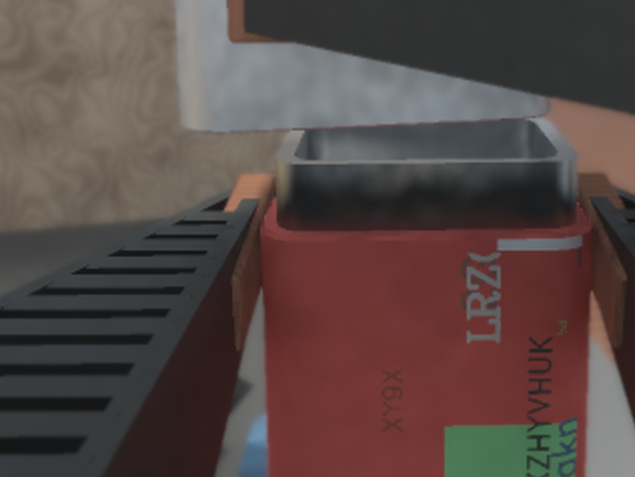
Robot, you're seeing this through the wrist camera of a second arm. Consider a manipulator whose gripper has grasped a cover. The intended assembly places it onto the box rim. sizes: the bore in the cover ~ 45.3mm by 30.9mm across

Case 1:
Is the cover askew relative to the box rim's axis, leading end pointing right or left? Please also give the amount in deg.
0°
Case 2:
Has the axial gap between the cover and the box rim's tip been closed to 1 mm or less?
no
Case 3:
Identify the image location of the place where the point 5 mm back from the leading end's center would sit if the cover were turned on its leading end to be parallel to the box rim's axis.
(361,65)
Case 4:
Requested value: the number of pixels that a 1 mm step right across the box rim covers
6.3
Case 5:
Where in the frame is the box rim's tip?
(424,137)
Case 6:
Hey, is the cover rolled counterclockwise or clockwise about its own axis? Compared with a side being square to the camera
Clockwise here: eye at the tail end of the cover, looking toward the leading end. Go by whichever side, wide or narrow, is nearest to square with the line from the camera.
counterclockwise
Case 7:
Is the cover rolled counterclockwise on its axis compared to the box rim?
yes
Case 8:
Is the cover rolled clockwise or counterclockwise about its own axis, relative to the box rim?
counterclockwise
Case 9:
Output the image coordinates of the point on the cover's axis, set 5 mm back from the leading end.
(361,65)
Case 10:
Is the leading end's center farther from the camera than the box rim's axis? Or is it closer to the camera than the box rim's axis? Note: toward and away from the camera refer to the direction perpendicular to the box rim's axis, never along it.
closer
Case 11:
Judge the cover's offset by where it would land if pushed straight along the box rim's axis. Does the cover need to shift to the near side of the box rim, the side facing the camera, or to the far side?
far
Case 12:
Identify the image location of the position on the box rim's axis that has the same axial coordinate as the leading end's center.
(424,83)
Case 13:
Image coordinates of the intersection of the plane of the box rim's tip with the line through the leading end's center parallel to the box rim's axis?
(362,160)
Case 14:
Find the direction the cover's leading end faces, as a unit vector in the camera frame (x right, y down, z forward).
[0.00, 0.99, 0.14]
